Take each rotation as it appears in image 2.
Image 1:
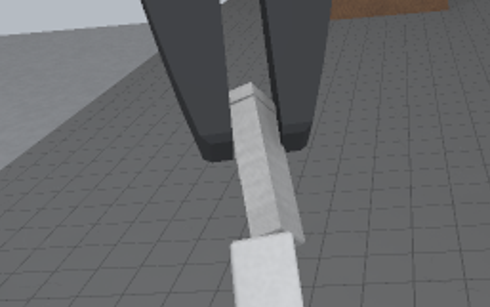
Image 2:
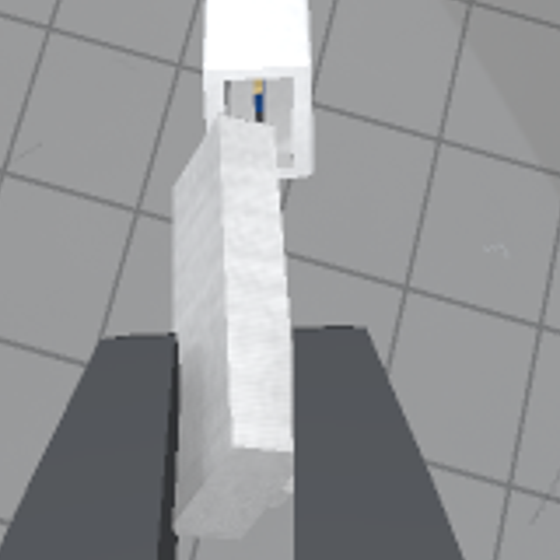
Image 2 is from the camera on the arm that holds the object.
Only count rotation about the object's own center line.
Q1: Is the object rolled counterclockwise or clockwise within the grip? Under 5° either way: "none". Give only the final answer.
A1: Clockwise

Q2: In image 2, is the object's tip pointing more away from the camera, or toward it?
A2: Away
